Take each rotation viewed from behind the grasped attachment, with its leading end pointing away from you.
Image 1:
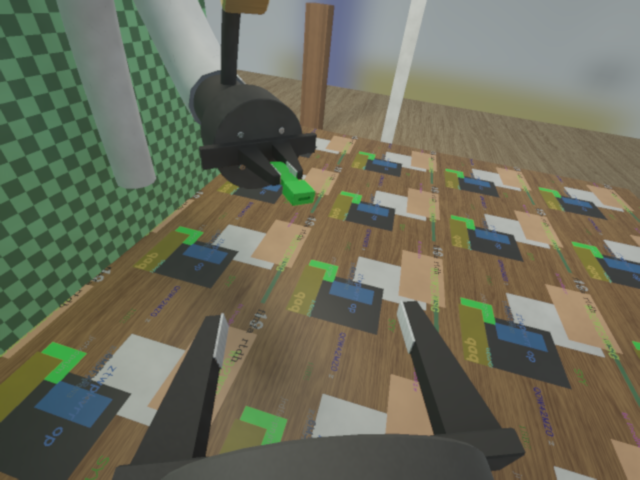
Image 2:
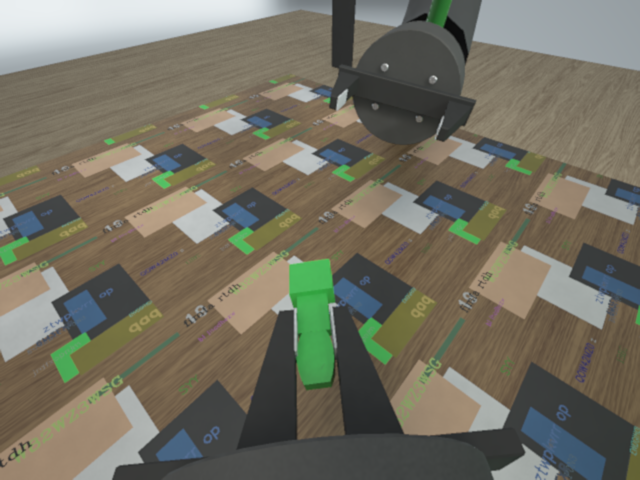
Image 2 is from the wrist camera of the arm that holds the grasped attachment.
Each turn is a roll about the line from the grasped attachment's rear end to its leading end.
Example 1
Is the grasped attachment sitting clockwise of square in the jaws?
No
